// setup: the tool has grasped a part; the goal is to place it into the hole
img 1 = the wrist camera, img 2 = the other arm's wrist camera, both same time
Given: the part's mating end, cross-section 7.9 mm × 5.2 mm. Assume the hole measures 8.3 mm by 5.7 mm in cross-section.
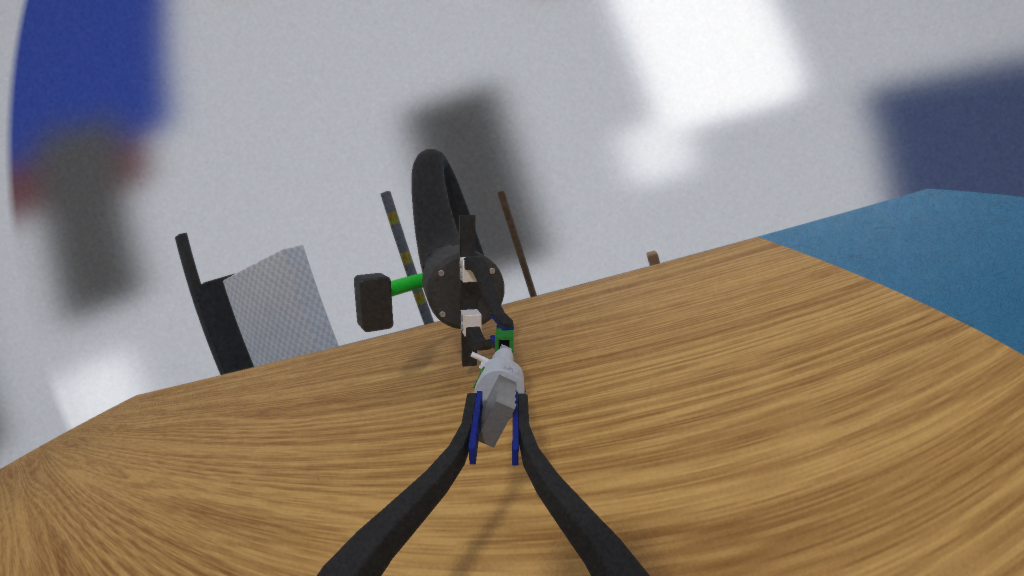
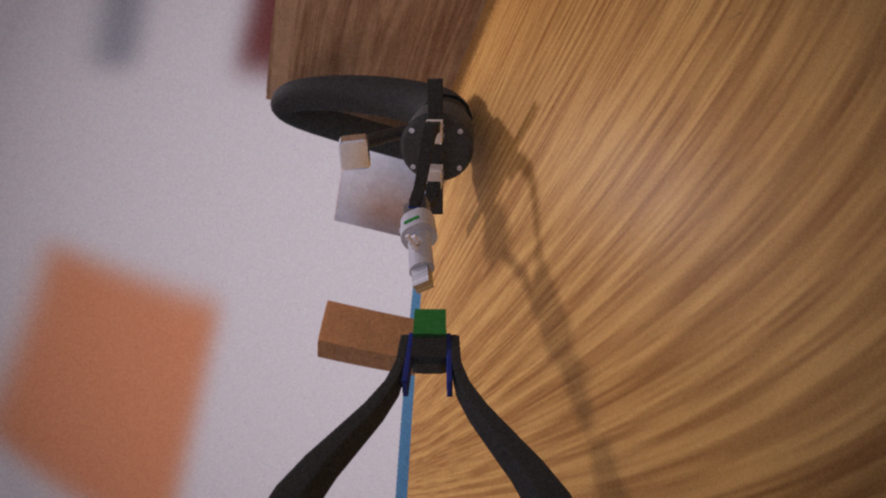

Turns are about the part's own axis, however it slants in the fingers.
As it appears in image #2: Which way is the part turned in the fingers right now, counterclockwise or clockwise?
Counterclockwise
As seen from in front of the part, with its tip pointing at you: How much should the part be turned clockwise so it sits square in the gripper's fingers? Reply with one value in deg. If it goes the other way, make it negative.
25
